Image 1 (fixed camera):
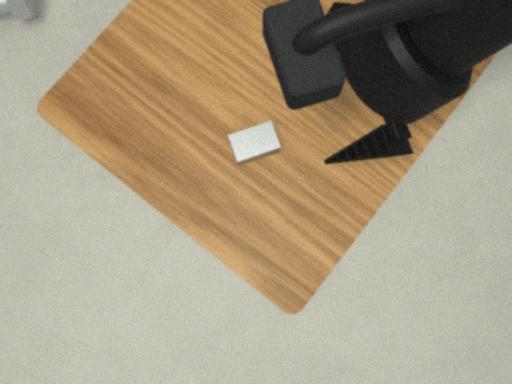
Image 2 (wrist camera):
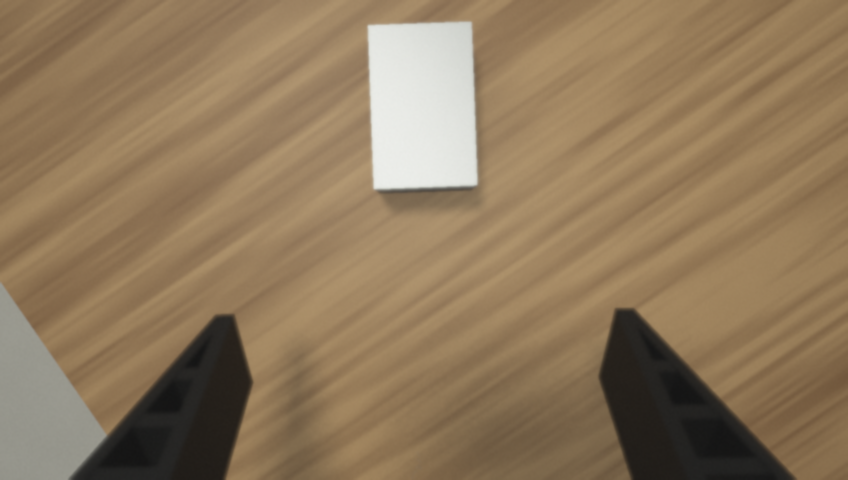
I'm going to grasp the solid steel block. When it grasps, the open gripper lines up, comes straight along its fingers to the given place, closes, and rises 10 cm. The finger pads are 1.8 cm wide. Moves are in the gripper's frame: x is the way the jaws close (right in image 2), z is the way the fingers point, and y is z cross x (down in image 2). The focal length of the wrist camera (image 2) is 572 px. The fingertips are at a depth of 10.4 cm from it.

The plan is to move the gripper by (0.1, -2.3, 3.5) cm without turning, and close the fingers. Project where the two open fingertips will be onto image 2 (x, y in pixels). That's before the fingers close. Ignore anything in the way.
(267, 147) and (583, 143)

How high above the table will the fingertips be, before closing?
1.2 cm

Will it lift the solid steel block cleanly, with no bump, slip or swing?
Yes

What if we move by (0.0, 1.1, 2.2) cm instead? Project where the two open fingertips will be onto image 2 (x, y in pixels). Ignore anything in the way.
(277, 313) and (571, 309)

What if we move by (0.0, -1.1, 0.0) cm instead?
(231, 305) and (617, 299)
